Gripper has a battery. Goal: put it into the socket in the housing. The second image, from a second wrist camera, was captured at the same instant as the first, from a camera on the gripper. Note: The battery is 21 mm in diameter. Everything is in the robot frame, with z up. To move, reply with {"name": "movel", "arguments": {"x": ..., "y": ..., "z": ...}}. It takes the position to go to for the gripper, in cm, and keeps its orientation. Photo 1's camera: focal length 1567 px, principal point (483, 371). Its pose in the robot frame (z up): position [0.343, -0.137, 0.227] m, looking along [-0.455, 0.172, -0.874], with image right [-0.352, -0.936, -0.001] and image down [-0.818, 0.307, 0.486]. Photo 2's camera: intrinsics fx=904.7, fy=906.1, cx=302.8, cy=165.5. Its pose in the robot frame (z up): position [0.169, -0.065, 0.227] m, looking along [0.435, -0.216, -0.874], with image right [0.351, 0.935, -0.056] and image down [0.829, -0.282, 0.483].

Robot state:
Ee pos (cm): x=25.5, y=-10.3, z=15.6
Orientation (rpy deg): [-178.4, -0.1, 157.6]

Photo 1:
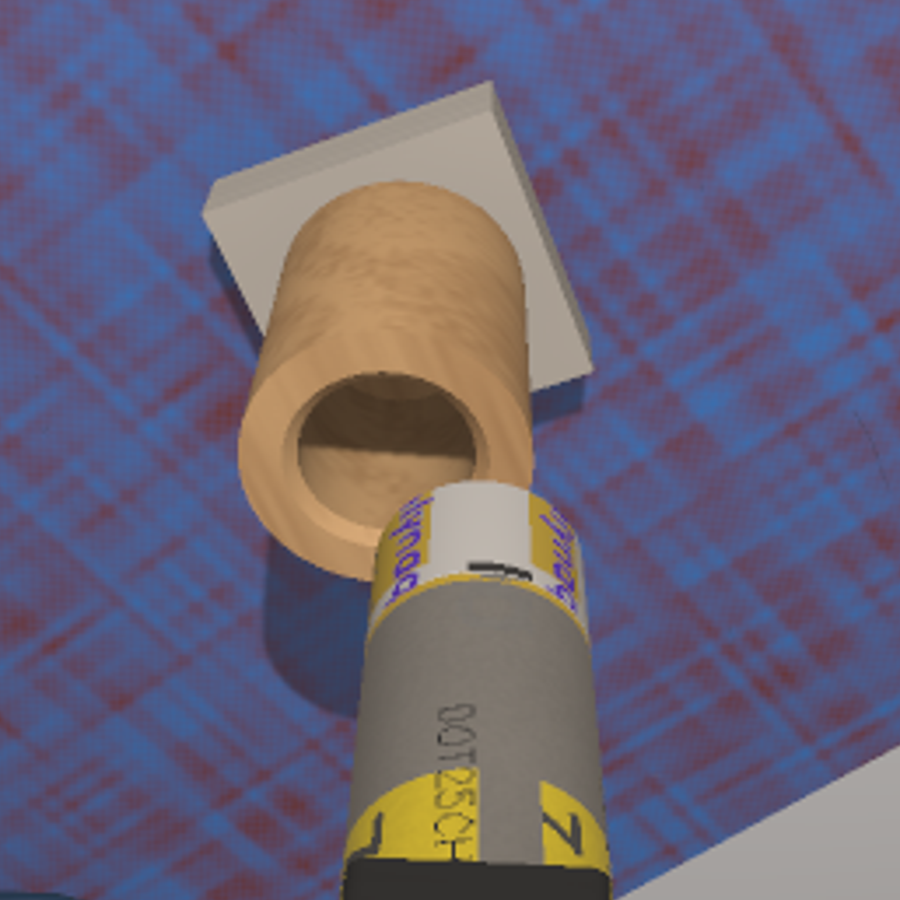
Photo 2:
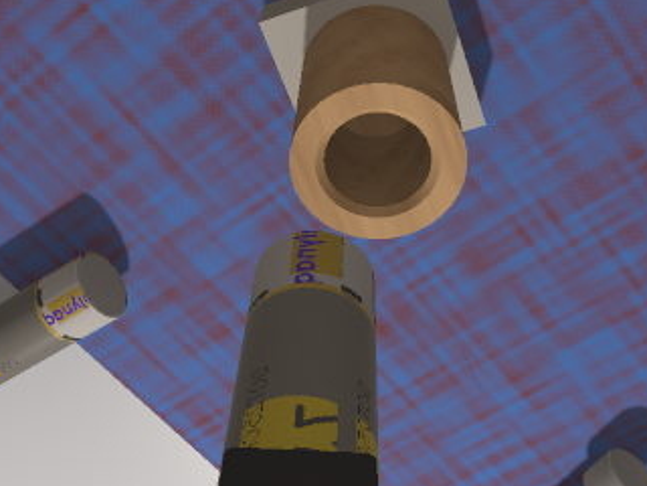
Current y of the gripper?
-10.3

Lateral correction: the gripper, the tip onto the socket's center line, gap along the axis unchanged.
{"name": "movel", "arguments": {"x": 25.3, "y": -9.0, "z": 15.6}}

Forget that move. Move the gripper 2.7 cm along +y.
{"name": "movel", "arguments": {"x": 25.5, "y": -7.6, "z": 15.6}}
